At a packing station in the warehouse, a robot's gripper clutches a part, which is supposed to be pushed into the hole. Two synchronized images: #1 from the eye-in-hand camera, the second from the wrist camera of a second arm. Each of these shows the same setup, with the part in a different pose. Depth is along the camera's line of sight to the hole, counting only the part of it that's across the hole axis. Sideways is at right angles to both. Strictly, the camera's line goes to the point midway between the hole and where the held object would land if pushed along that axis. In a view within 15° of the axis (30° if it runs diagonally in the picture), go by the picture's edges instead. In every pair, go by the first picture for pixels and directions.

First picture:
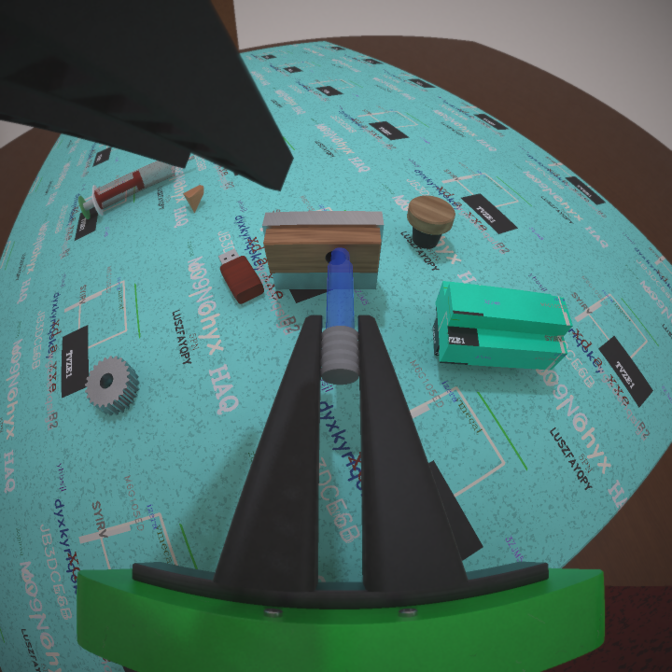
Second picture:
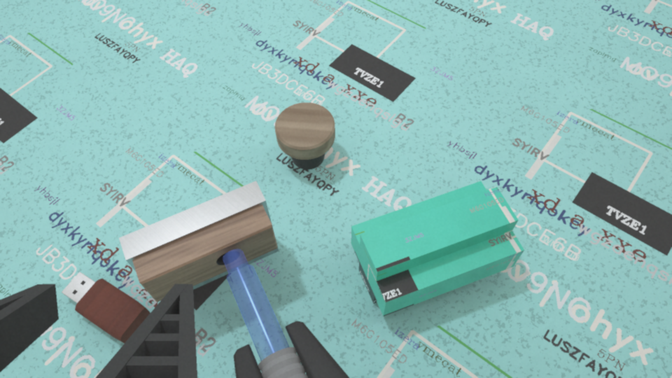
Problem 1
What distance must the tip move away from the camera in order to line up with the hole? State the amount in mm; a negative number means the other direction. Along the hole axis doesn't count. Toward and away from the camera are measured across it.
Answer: +4.5

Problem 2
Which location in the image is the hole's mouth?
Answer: (335, 258)

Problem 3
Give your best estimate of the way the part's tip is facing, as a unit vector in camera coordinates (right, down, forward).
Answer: [0.00, -0.84, 0.55]

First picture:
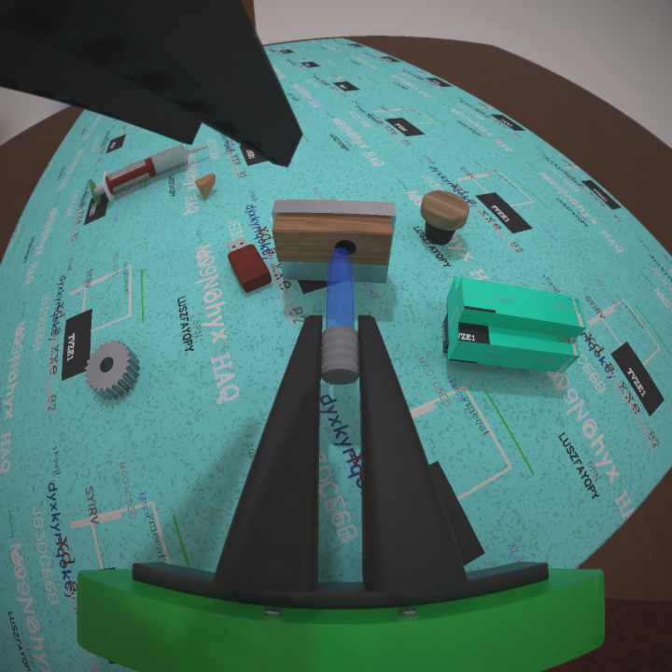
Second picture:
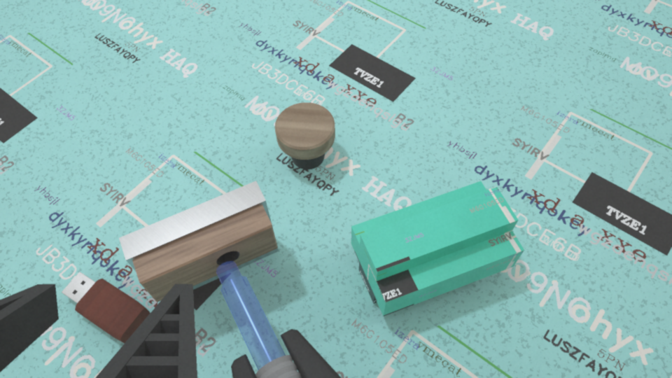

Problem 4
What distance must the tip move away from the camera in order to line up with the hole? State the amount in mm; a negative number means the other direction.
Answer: -1.9

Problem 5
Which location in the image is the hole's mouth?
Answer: (345, 247)

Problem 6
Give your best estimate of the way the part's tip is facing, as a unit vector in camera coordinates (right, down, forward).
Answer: [0.00, -0.84, 0.55]

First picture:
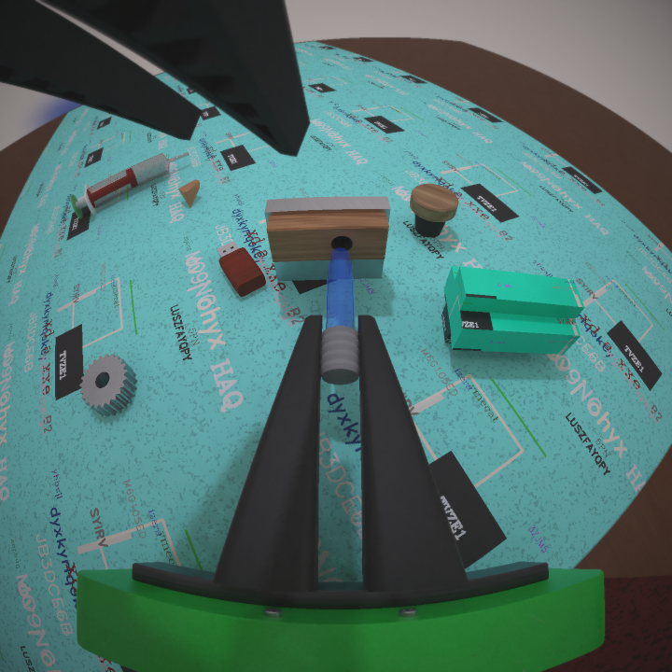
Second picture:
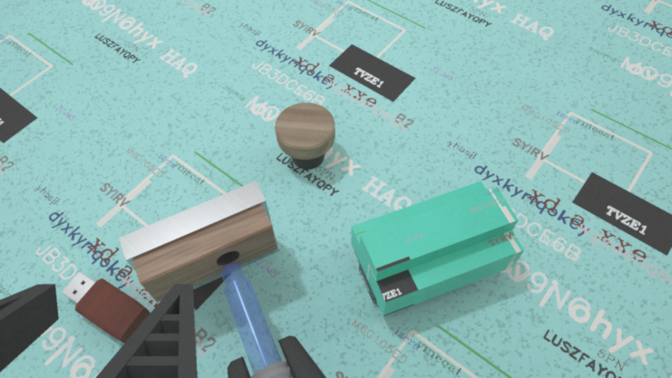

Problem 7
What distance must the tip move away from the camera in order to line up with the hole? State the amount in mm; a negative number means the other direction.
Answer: -4.1

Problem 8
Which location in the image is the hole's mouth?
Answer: (341, 244)

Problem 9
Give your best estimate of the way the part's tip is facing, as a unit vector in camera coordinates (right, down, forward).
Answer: [0.00, -0.84, 0.55]

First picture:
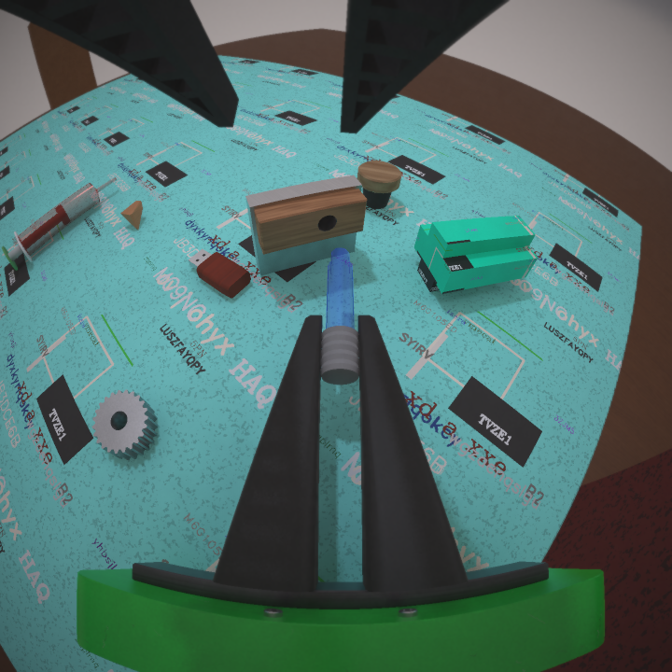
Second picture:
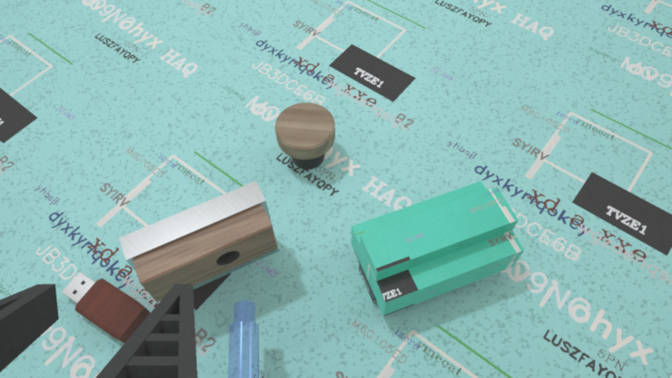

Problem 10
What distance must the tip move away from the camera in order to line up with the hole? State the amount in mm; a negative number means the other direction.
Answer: -2.0

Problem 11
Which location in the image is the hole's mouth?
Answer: (327, 223)

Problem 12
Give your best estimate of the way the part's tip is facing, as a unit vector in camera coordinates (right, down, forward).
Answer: [0.00, -0.84, 0.55]

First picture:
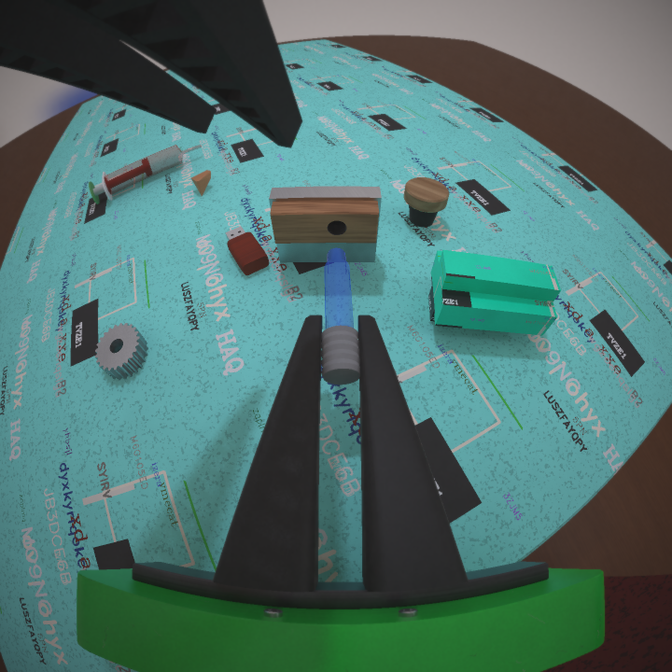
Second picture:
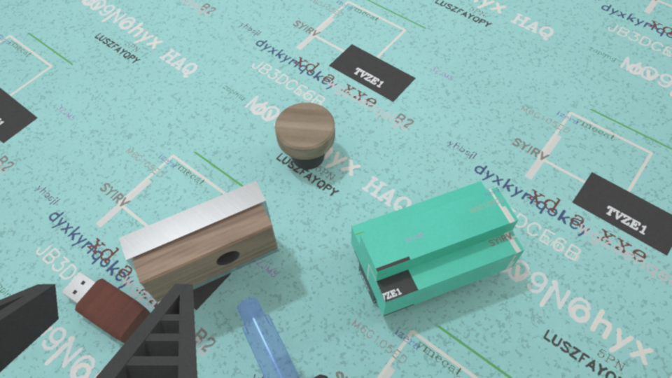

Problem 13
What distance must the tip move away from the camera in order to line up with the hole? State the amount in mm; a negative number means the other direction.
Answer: +2.9

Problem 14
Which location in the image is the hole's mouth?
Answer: (336, 228)

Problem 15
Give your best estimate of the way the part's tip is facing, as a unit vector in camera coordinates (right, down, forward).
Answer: [-0.04, -0.83, 0.55]
